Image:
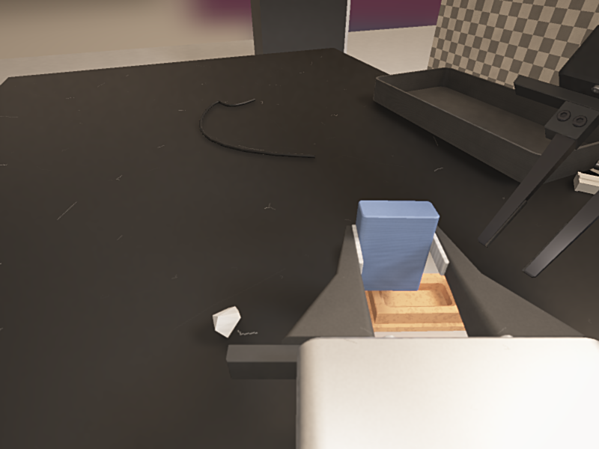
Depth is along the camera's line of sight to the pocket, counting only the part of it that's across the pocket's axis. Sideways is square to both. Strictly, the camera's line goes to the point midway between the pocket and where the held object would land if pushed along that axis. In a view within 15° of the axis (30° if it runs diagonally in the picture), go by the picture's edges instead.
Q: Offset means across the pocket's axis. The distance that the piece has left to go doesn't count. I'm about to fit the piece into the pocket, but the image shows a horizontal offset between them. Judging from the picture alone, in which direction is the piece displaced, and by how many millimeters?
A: Left, 16.9 mm.
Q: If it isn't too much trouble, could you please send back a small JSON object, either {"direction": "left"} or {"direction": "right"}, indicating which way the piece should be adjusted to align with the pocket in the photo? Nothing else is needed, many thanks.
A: {"direction": "right"}
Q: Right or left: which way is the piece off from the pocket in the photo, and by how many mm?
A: Left, 16.9 mm
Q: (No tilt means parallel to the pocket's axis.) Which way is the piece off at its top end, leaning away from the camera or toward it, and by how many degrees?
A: Away from the camera, 5.0°
